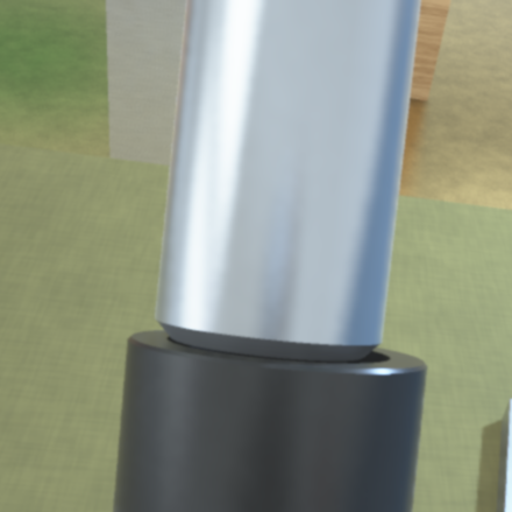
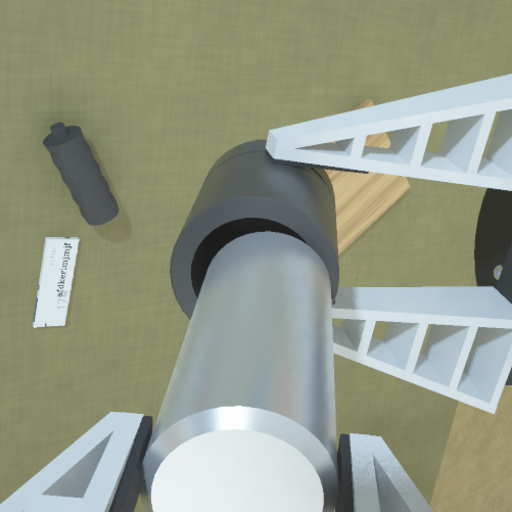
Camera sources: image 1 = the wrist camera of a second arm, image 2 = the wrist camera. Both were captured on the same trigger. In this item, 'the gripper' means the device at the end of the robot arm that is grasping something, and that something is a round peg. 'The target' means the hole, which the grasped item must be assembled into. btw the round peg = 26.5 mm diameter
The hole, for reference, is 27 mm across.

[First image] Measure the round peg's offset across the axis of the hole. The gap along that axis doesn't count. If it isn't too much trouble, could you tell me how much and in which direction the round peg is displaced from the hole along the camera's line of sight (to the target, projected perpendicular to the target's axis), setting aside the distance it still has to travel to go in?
3.2 mm toward the camera

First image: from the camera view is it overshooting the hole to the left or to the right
to the left

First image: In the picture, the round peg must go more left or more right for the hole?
More right
